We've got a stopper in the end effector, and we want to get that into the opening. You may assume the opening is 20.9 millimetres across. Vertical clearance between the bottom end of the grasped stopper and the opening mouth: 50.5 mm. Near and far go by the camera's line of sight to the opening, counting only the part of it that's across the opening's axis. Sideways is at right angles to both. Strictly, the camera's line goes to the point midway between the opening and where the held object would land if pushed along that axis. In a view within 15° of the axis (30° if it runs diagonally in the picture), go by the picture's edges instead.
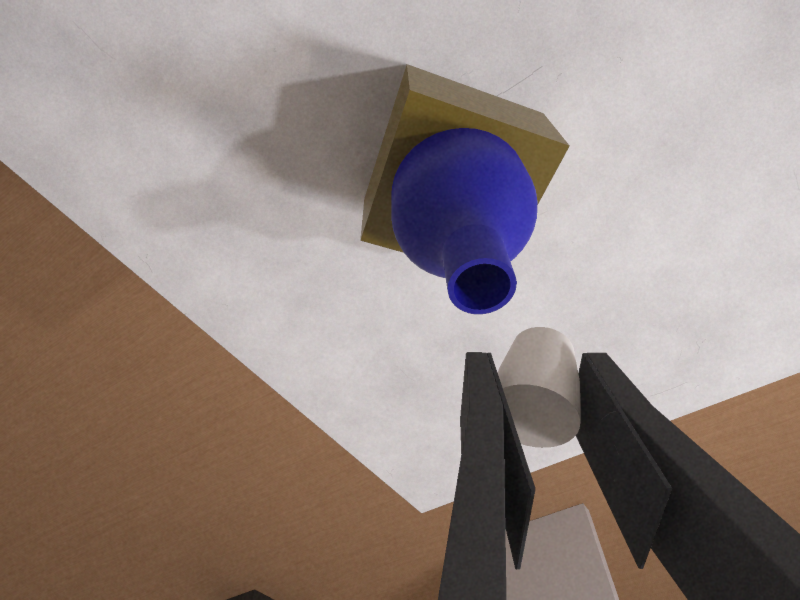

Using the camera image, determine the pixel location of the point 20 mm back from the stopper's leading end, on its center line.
(533, 404)
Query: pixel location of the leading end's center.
(542, 350)
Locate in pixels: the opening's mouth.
(482, 287)
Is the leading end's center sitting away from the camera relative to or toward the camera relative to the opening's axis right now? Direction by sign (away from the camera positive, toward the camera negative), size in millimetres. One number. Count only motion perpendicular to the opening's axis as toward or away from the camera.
-11.5
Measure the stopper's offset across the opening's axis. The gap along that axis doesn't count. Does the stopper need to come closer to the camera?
No.
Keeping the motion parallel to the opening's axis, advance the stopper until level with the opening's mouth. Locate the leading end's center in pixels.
(507, 252)
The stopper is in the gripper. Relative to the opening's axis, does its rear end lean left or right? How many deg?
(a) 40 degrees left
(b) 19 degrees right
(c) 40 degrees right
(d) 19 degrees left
d
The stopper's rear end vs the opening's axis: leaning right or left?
Left
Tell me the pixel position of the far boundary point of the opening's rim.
(488, 308)
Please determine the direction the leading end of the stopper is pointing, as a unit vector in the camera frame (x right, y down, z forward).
[0.32, -0.58, 0.75]
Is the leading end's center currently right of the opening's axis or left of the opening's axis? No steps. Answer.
Right
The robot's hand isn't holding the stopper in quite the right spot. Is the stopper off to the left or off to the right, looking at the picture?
It's off to the right.
